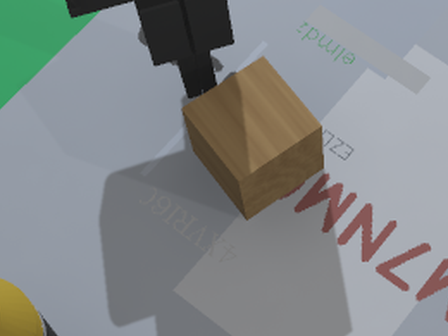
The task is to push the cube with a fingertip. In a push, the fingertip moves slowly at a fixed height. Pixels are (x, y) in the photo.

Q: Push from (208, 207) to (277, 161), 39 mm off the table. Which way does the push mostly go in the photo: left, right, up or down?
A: right

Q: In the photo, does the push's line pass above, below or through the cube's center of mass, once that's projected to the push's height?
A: Below it

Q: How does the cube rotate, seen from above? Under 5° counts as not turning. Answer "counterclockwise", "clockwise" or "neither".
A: counterclockwise
